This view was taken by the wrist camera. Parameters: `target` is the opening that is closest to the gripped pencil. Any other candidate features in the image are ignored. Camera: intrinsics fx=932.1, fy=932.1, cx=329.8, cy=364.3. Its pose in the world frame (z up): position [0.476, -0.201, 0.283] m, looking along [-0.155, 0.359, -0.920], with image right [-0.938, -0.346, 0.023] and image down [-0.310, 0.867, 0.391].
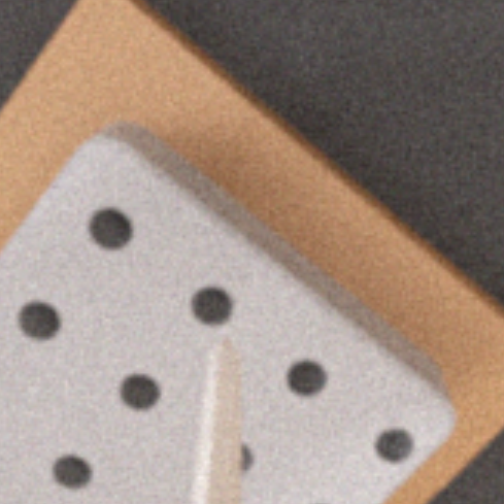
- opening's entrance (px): (212, 306)
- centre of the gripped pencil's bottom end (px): (226, 340)
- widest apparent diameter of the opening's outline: 44 px
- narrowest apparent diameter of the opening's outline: 40 px
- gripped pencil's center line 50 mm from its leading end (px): (222, 410)
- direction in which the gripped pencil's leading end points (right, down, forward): [-0.09, -0.30, 0.95]
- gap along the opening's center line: 1.7 cm
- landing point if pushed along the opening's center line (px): (231, 317)
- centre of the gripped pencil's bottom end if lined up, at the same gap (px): (205, 328)

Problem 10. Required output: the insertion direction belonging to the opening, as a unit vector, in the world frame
[0.00, 0.00, -1.00]

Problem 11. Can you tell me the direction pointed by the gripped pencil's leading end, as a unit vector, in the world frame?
[0.03, 0.11, -0.99]

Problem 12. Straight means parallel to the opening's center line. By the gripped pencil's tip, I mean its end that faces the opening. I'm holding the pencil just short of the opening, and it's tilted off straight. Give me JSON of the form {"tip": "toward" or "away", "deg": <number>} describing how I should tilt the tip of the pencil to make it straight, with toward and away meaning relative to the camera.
{"tip": "toward", "deg": 6}

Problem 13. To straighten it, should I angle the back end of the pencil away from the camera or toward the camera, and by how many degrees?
Away from the camera, 6 degrees

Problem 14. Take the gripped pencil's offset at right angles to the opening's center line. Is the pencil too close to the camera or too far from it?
Too far

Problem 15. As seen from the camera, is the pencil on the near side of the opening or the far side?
far

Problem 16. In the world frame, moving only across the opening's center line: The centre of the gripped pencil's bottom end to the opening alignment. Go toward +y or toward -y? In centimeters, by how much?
-y, 0.1 cm

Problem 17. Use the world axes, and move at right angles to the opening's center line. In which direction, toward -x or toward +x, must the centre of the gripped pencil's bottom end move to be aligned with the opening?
+x

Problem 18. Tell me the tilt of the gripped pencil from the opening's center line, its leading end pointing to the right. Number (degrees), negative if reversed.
-2

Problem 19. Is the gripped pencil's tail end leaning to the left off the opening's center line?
no

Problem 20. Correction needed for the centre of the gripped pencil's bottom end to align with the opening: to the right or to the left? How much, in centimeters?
left, 0.6 cm

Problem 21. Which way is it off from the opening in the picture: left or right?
Right
